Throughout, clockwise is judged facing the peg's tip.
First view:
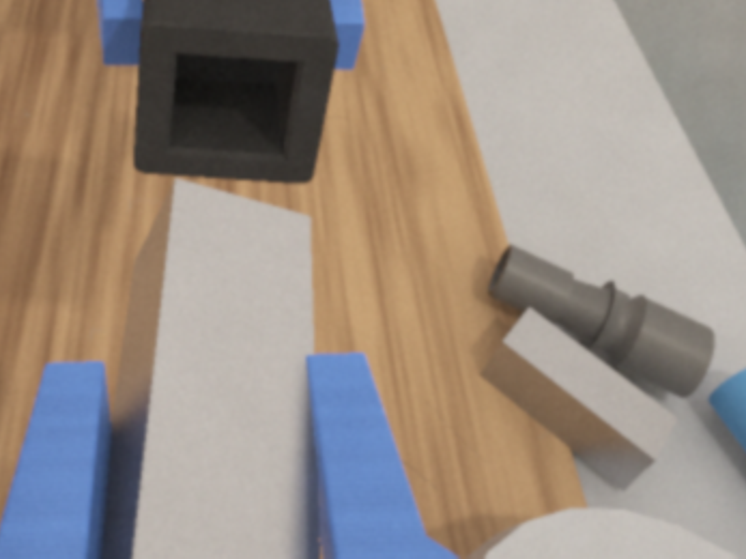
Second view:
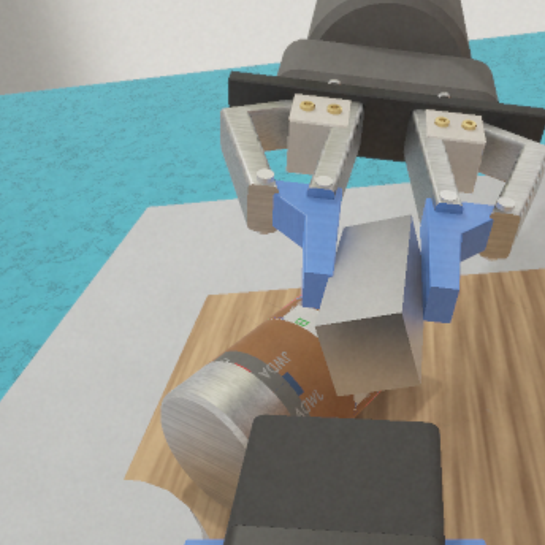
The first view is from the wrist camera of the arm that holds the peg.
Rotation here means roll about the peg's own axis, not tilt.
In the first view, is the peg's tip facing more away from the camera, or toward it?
Away
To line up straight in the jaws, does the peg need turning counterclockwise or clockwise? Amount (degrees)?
Clockwise, 21 deg
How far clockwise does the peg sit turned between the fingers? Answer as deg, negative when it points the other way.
-21
